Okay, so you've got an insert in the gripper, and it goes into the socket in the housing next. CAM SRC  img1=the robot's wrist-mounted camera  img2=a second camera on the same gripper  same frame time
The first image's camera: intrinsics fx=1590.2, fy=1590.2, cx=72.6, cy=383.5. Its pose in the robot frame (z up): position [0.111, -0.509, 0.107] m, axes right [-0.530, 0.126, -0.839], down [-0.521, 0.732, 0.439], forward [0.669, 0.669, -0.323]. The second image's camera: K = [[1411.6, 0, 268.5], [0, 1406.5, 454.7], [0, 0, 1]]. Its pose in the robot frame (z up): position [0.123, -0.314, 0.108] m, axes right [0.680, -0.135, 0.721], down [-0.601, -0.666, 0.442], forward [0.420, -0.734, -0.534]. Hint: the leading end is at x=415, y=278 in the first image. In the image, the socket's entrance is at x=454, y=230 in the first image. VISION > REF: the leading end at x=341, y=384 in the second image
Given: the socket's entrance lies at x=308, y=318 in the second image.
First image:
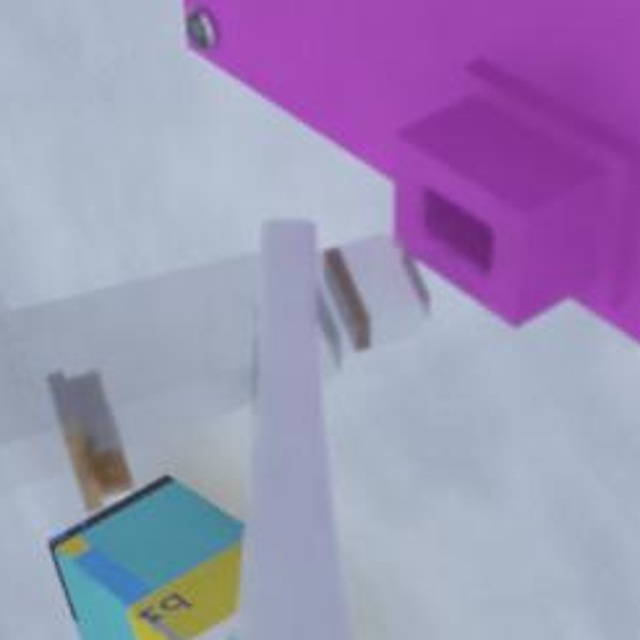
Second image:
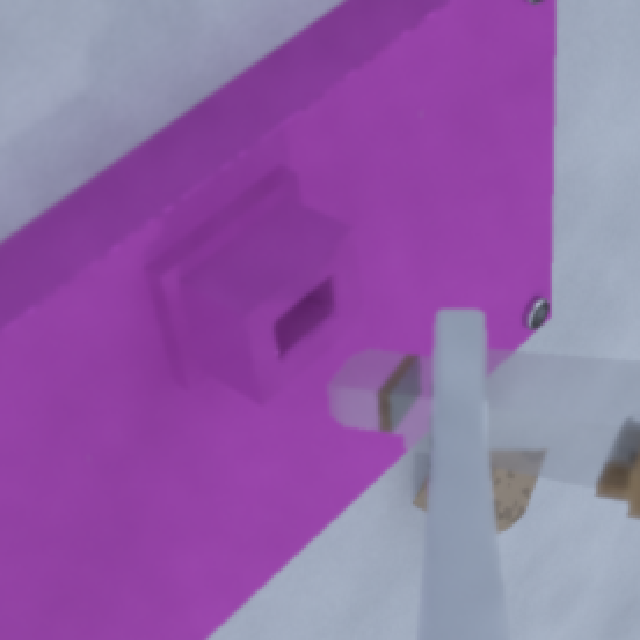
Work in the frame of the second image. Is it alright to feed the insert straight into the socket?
No. Swing the insert's tail end 19 deg toward the bottom of the picture and 8 deg nearer to the camera, pivoting on its leading end. Twist it 14 deg anticlockwise, as seen from its tail end. Move the insert 4.5 mm toward the top of the picture and 1.3 mm further from the camera. Then guide it straight in.

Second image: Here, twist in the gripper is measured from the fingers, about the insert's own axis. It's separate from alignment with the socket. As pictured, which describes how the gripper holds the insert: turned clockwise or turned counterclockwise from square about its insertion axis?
It's held turned clockwise from square.

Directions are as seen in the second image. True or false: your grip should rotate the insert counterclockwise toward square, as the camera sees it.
True

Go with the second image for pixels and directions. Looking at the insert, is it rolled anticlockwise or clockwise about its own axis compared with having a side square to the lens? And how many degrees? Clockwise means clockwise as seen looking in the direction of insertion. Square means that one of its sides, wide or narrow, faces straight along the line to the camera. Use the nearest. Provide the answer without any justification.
anticlockwise, 32 deg
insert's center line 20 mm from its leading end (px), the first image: x=199, y=343
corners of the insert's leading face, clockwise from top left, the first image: x=402, y=237, x=431, y=296, x=428, y=319, x=401, y=261
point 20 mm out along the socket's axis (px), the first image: x=282, y=322
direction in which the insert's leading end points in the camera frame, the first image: [0.96, -0.29, 0.02]
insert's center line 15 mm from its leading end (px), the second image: x=481, y=404
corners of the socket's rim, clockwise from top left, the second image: x=275, y=324, x=333, y=276, x=338, y=312, x=282, y=360
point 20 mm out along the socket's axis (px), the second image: x=455, y=396
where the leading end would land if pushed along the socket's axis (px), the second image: x=282, y=351
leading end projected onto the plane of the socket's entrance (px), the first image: x=488, y=239

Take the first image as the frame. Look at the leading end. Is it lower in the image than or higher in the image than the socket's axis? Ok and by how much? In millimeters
lower, 2.2 mm

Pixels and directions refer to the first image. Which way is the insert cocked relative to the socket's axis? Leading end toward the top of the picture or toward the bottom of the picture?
down

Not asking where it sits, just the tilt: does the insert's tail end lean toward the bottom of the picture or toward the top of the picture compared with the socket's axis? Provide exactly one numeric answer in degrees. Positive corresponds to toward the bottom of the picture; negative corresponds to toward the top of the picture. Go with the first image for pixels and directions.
-12

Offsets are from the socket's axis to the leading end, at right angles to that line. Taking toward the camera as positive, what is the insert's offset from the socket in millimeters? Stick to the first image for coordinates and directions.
4.1 mm

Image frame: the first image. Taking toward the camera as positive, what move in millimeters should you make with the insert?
-4.1 mm
